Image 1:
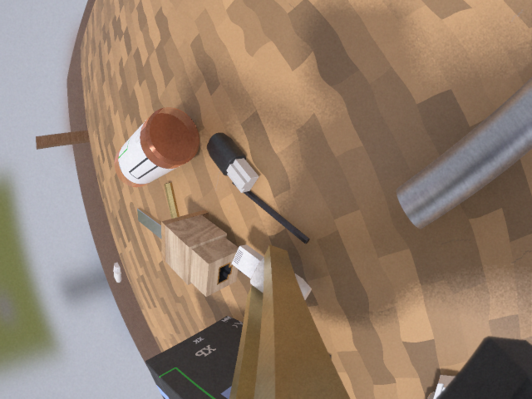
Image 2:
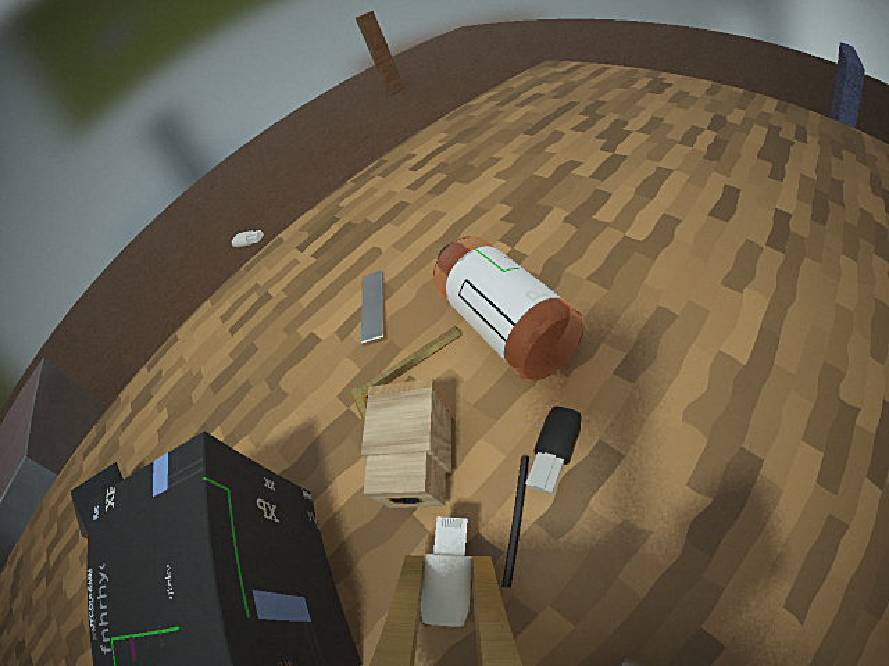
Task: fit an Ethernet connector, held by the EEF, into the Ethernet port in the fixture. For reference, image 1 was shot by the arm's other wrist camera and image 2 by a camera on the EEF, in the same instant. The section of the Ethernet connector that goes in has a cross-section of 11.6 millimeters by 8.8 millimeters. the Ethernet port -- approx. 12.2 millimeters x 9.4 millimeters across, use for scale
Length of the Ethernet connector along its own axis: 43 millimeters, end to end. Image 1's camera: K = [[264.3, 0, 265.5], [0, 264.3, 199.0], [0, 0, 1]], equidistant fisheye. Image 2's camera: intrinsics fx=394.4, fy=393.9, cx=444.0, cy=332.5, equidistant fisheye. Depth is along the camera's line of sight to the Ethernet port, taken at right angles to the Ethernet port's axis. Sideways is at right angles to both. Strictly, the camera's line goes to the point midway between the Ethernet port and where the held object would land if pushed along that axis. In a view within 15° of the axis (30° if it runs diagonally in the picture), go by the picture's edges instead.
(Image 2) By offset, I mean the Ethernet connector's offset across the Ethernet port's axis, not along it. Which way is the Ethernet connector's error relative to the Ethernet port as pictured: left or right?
Right
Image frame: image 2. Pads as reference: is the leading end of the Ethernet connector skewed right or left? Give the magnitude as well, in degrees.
4° right
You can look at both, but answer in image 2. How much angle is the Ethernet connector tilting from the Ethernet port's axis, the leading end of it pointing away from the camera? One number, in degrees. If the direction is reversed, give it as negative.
-6
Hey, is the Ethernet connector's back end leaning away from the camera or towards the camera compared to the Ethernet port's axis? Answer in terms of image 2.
Away
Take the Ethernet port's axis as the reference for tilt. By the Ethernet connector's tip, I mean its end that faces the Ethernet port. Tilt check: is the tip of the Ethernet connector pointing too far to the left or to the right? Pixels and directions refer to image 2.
right
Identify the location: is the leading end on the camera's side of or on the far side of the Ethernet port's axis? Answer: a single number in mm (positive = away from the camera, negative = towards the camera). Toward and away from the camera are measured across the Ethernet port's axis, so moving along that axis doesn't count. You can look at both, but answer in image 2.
-5.1
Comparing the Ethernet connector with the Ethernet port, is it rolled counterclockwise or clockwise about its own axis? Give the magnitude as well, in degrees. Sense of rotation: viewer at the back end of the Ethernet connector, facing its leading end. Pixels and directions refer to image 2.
17° clockwise
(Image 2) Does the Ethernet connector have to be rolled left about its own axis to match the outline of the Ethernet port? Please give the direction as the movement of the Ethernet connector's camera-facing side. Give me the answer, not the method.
Yes
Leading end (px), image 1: [238, 253]
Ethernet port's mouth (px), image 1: [223, 273]
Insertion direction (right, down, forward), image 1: [-0.74, -0.39, 0.55]
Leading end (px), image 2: [452, 518]
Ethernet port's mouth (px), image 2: [405, 500]
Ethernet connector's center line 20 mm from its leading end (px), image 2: [448, 567]
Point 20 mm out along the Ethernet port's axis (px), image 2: [403, 547]
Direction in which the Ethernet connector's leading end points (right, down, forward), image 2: [0.08, -0.84, 0.54]
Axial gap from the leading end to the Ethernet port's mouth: 8.0 mm
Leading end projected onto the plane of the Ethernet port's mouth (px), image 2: [452, 499]
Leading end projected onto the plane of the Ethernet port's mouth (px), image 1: [229, 246]
